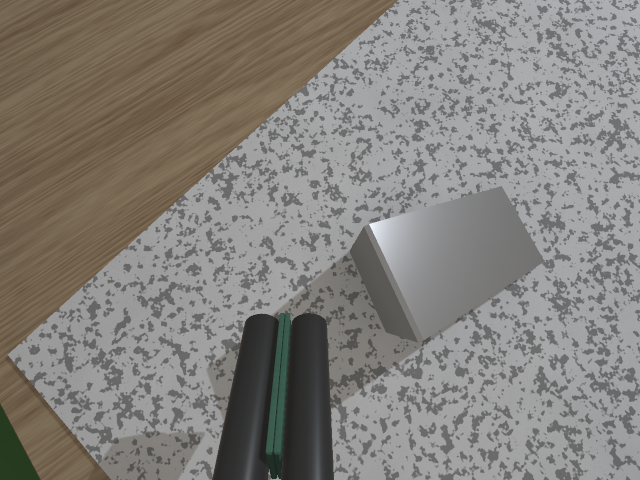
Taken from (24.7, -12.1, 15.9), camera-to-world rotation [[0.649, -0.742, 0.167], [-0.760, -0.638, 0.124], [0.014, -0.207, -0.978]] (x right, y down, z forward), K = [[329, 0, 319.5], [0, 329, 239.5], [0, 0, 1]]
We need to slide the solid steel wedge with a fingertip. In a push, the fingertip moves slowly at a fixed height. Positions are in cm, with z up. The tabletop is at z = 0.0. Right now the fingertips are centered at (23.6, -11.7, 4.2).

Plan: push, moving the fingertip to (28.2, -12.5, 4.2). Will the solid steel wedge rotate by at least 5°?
Yes
